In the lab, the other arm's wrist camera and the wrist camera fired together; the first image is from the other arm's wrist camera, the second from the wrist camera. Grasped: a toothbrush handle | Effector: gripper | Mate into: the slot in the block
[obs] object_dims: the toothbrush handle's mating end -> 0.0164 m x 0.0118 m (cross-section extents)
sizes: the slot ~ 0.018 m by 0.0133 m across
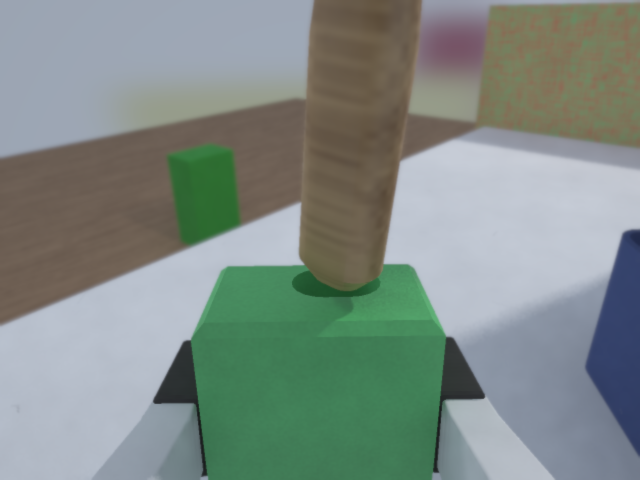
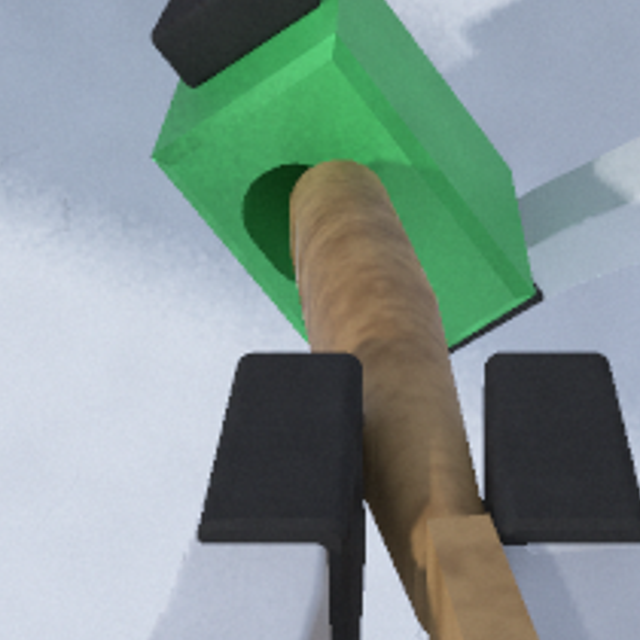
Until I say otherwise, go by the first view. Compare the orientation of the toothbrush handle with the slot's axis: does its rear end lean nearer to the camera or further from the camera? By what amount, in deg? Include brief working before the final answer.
If it were straight, the toothbrush handle would be seen about 65° from end-on
It's seen about 54° from end-on
Its rear end leans 65 - 54 = 11° nearer to the camera, so its leading end points further from the camera
Answer: Nearer, 11°
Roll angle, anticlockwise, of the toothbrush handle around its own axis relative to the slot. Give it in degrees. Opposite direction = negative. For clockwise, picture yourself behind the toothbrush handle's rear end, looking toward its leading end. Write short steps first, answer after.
Across its leading end, its midline runs from (317, 267) to (360, 286)
Matched to the slot, that would run from (312, 275) to (363, 277)
So it's rolled about 35° clockwise
Answer: -35
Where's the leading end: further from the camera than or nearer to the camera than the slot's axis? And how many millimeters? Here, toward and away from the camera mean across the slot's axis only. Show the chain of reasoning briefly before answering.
The first view: leading end at (338, 276), slot at (336, 281)
The second view: leading end at (336, 217), slot at (307, 226)
Let g be the gap along the axis, d the offset away from the first view's camera, and s the offset to the right in the first view
s ≈ 0.5 mm
In the first view it looks 1.0 mm out along the axis: 0.9 g + 0.44 d = 1.0
In the second view it looks 3.4 mm across the axis (right is positive): -0.77 d - 0.64 s = 3.4
Solving: g = 3.5 mm, d = -4.8 mm
Answer: Nearer, 4.8 mm
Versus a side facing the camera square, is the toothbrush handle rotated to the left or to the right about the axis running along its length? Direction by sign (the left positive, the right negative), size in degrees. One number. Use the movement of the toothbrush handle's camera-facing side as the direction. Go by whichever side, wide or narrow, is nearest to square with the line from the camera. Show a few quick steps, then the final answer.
Across its leading end, its midline runs from (317, 267) to (360, 286)
Square to the camera, that would run from (312, 273) to (364, 279)
So it's rolled about 29° to the left
Answer: +29
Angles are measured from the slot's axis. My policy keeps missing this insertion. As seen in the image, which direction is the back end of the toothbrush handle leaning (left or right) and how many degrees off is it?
Right, 5 degrees
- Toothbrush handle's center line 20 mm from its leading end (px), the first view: (348, 181)
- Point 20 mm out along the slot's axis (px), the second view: (298, 308)
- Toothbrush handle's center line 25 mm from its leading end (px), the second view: (357, 284)
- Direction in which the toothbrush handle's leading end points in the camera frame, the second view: [-0.15, -0.17, 0.97]
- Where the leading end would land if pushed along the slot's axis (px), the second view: (337, 205)
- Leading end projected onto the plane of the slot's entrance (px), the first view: (338, 292)
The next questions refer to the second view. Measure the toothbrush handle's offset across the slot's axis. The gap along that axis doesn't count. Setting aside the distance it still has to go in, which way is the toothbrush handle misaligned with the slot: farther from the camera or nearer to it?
Nearer
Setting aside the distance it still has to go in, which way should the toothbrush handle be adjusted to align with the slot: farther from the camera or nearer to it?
Farther
